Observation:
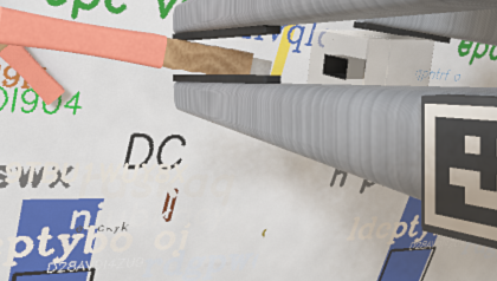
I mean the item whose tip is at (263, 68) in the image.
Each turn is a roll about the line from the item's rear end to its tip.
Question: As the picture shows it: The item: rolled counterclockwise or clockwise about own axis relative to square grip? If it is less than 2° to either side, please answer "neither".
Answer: clockwise
